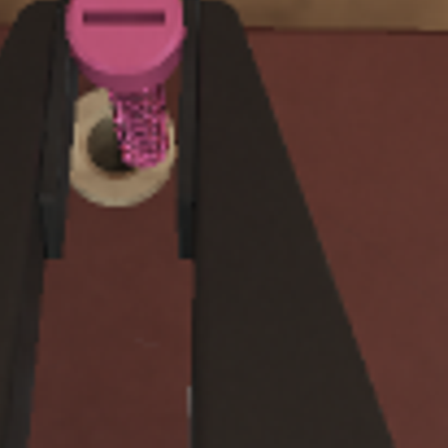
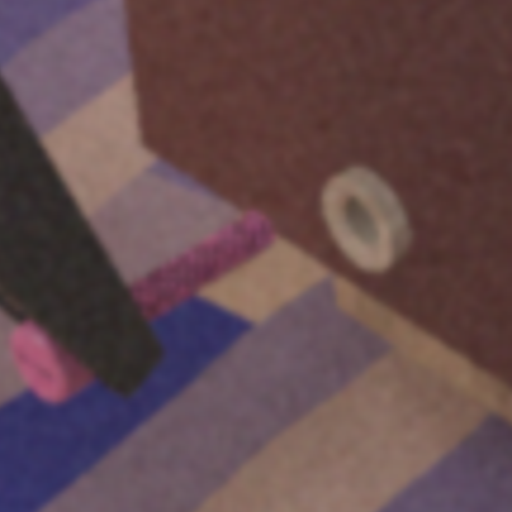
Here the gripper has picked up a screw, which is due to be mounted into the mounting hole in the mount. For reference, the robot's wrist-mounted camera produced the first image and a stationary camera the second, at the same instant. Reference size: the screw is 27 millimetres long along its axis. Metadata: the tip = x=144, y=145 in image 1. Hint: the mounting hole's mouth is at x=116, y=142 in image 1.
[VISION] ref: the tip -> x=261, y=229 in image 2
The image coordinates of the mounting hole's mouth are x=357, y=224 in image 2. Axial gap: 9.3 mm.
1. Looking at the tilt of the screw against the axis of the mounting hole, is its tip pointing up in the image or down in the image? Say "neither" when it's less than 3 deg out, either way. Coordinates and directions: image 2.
neither

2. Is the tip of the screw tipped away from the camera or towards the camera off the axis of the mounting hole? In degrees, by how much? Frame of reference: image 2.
0 deg

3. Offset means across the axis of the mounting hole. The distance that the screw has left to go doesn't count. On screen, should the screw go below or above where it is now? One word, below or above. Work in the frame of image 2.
below

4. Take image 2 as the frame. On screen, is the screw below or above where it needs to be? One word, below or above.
above

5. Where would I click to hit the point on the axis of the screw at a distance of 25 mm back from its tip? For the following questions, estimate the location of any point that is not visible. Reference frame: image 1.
x=125, y=28

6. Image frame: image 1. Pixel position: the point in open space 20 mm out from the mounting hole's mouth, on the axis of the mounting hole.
x=104, y=62

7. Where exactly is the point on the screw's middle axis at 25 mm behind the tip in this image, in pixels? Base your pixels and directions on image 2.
x=53, y=355

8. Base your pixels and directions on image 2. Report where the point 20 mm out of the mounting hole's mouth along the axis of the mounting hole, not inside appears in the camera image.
x=194, y=318

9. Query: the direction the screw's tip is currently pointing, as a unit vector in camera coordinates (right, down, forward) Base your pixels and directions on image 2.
[0.71, -0.48, 0.51]

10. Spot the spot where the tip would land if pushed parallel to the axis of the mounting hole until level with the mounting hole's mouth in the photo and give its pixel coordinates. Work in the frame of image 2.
x=336, y=186

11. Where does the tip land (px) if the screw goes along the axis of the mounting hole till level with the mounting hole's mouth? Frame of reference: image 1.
x=148, y=177
